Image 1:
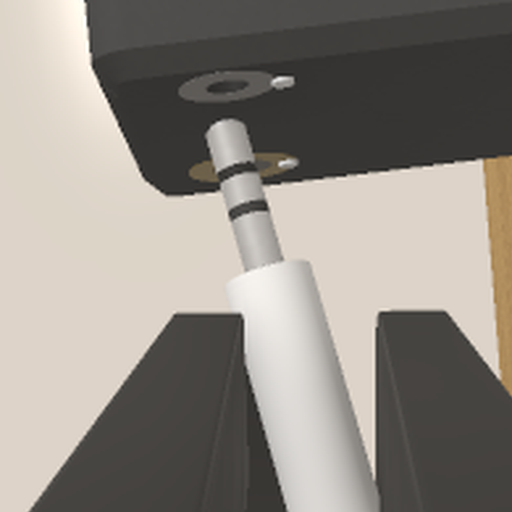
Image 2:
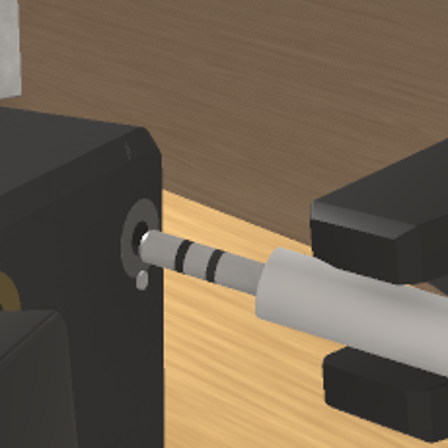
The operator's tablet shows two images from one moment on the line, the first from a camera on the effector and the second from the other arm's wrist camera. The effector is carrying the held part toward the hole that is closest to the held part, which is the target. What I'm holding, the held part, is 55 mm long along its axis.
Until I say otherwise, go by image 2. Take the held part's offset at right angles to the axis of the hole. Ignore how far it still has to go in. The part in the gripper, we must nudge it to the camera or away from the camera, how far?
Away from the camera, 3.5 mm.
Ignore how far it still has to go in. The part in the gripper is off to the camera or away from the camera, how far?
To the camera, 3.5 mm.
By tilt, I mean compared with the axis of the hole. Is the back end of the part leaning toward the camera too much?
No
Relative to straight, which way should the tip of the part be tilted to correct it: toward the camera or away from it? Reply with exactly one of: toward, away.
away
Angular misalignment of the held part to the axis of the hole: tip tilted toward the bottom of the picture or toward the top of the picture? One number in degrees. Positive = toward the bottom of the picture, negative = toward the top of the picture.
-7
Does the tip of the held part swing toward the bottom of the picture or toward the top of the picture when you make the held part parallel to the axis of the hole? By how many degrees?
7 degrees down
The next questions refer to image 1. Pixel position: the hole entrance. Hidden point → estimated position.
(227, 86)
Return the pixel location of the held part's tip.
(223, 125)
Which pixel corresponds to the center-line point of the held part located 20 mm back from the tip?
(286, 342)
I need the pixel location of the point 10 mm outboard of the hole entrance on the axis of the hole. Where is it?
(241, 201)
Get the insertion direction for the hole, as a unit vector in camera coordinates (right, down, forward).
[-0.12, -0.98, 0.14]
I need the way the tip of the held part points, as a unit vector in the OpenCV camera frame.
[-0.27, -0.94, 0.20]
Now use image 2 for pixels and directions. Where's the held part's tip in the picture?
(144, 244)
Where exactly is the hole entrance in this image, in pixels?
(140, 238)
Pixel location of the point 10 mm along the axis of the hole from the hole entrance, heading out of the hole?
(225, 252)
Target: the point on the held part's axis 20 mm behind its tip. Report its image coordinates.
(323, 299)
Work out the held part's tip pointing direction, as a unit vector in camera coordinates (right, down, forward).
[-0.94, -0.29, 0.16]
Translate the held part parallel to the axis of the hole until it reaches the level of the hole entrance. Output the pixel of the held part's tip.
(124, 240)
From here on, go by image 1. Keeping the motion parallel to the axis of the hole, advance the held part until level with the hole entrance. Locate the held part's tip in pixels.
(220, 99)
